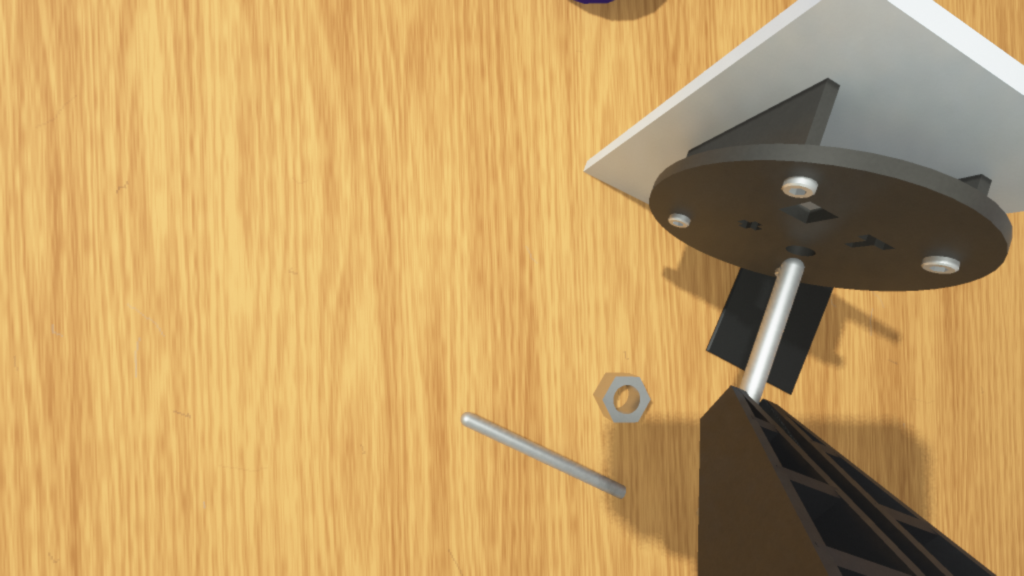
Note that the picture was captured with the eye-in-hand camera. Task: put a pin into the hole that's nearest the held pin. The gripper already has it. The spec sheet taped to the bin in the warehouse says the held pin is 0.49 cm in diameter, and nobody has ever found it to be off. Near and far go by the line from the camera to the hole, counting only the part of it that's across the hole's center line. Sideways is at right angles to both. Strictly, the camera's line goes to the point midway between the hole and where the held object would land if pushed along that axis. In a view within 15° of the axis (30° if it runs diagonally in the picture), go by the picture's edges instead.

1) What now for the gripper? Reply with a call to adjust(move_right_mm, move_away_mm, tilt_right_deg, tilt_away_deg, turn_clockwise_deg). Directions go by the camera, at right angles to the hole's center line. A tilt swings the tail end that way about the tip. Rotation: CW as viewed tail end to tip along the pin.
adjust(0.5, 0.4, 0, 0, 0)

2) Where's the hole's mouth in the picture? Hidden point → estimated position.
[800, 251]

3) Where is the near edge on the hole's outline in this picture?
[801, 246]

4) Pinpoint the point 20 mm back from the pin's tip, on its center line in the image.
[769, 334]

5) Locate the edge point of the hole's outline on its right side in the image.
[815, 253]

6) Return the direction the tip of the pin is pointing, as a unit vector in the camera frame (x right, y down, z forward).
[0.37, -0.93, 0.09]

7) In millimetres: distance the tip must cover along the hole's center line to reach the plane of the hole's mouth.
2.4 mm

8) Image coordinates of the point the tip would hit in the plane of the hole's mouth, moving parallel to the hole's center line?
[798, 250]
